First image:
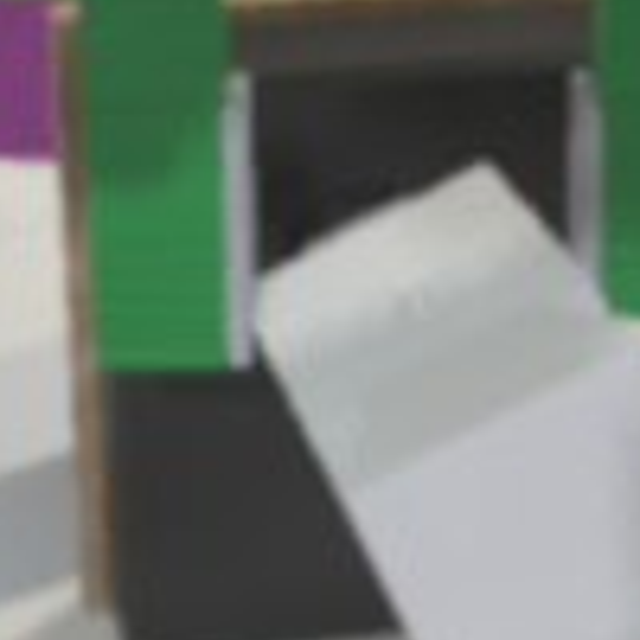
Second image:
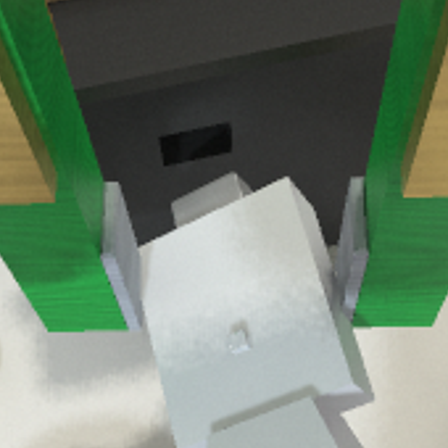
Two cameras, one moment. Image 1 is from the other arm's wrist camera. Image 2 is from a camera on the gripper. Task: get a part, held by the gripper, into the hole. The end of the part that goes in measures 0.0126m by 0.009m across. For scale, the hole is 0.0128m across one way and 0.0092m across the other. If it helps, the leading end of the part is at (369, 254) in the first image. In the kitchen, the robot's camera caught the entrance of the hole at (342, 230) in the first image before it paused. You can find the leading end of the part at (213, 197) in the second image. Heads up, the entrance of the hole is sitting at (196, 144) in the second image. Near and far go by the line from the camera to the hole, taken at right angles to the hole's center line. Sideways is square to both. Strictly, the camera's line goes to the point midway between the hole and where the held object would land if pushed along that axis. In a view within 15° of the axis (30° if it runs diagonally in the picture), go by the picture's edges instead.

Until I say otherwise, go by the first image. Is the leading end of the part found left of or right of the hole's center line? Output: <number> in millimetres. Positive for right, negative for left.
1.3

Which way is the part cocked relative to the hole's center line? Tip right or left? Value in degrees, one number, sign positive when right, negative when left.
-2

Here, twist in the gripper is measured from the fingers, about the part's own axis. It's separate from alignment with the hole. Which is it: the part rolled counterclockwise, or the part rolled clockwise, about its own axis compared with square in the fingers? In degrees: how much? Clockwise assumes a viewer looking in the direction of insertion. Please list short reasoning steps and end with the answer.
Across its tip, its midline runs from (320, 280) to (419, 229)
Square in the fingers, that would run from (315, 260) to (423, 249)
So it's rolled about 23° counterclockwise
Final answer: Counterclockwise, 23°

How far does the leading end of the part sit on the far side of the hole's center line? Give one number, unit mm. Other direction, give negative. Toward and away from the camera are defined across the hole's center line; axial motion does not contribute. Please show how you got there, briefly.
The first image: tip at (369, 254), hole at (342, 230)
The second image: tip at (213, 197), hole at (196, 144)
Let g be the gap along the axis, d the offset away from the first image's camera, and s the offset to the right in the first image
s ≈ 1.3 mm
In the first image it looks 3.7 mm out along the axis: 0.42 g + 0.91 d = 3.7
In the second image it looks 9.1 mm out along the axis: 0.83 g + 0.51 d - 0.22 s = 9.1
Solving: g = 12.3 mm, d = -1.6 mm
Final answer: -1.6

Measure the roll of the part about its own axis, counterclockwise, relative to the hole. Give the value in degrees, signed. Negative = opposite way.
23

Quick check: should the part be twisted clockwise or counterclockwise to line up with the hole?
clockwise
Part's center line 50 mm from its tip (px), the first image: (505, 451)
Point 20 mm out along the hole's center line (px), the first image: (382, 300)
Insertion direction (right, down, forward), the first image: [-0.20, -0.30, 0.93]
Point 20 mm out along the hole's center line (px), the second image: (221, 242)
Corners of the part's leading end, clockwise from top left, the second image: (171, 201), (233, 171), (254, 192), (194, 221)
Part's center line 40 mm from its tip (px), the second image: (273, 413)
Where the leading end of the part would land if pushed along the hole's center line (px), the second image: (198, 137)
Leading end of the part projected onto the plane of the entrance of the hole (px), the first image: (345, 213)

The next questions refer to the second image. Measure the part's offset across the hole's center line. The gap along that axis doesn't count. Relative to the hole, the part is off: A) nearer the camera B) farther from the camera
A
